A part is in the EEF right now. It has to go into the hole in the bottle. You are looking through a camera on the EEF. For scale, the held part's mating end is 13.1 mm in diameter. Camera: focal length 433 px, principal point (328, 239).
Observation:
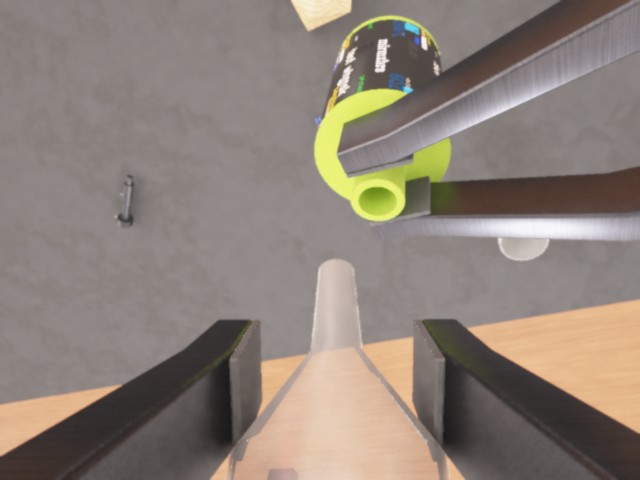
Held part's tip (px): (336, 271)
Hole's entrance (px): (377, 201)
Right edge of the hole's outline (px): (397, 203)
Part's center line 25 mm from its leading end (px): (336, 343)
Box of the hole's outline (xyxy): [358, 186, 397, 215]
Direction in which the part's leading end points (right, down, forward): [0.01, -0.68, 0.73]
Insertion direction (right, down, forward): [0.13, -0.71, 0.69]
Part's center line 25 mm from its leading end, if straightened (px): (325, 345)
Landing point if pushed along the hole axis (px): (349, 188)
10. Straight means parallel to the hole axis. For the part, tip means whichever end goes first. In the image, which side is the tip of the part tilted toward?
Left
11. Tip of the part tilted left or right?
Left
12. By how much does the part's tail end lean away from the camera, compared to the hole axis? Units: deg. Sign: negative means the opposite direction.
-3
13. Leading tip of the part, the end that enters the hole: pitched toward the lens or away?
Away
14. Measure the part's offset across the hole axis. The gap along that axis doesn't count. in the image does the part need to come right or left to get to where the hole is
right
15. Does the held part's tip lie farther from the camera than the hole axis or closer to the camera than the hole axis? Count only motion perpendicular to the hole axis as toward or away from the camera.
Closer
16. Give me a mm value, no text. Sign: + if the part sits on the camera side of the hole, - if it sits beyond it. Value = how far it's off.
4.7
